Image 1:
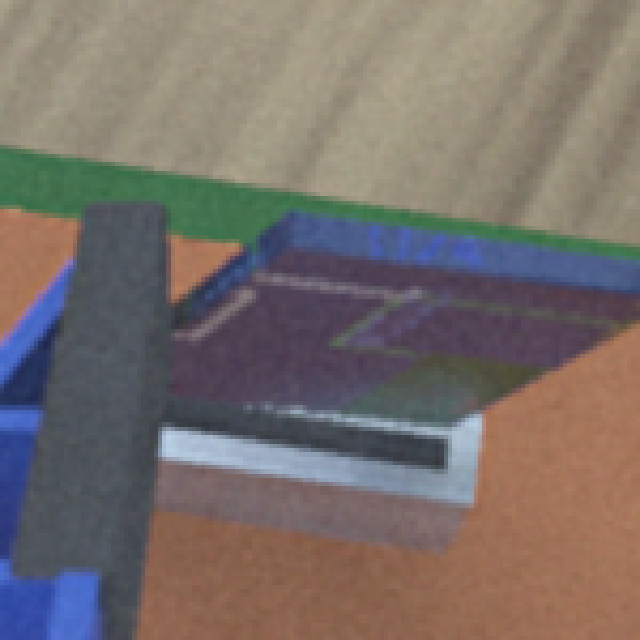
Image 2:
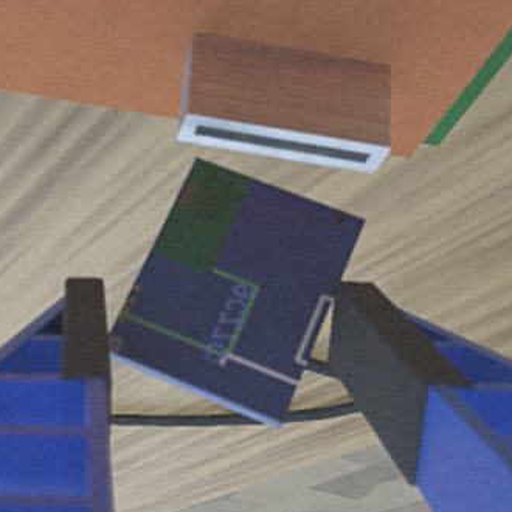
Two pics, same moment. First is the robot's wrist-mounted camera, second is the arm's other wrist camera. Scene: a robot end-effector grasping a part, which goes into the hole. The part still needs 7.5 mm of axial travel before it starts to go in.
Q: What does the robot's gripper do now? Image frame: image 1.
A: Swing the part's back end 18 deg left, pivoting on its leading end. Turn it 8 deg clockwise, as seen from its back end. Then slide it straight in.
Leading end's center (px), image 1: (279, 394)
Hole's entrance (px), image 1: (270, 427)
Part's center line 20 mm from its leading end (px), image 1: (403, 313)
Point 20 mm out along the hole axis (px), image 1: (289, 335)
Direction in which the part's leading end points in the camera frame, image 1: [-0.40, 0.37, 0.84]
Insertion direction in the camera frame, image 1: [-0.10, 0.43, 0.90]
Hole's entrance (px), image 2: (282, 144)
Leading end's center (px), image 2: (278, 191)
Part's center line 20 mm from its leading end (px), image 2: (224, 310)
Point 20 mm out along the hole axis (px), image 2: (275, 272)
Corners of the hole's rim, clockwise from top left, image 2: (197, 124), (371, 154), (365, 163), (193, 134)
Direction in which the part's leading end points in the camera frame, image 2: [0.43, -0.83, 0.35]
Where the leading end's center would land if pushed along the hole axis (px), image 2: (281, 144)
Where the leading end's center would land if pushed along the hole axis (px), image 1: (272, 427)
